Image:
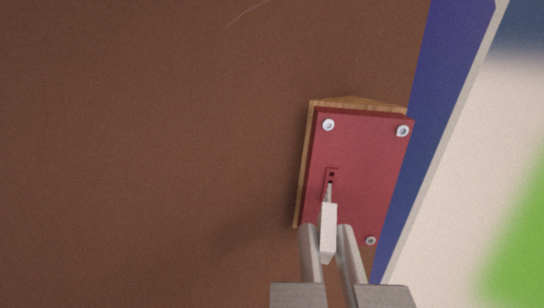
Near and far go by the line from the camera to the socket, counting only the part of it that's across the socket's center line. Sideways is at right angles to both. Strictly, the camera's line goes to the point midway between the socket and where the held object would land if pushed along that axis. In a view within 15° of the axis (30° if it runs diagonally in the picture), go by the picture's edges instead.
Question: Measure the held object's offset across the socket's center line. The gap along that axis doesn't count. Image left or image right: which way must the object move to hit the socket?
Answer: Image right

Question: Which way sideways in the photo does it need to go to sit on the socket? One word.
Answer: right

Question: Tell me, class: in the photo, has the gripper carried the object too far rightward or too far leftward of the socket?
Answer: It has carried it too far leftward.

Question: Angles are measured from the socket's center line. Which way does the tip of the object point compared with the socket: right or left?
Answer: Right

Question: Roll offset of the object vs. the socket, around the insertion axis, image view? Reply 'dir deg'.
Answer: ccw 4

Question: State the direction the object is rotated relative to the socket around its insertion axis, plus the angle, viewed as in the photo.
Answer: counterclockwise, 4°

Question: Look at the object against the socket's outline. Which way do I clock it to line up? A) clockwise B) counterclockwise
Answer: A

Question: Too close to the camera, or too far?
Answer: Too close.

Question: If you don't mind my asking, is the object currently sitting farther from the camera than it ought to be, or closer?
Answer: closer

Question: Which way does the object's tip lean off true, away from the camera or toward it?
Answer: Toward

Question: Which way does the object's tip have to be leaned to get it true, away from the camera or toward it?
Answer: Away
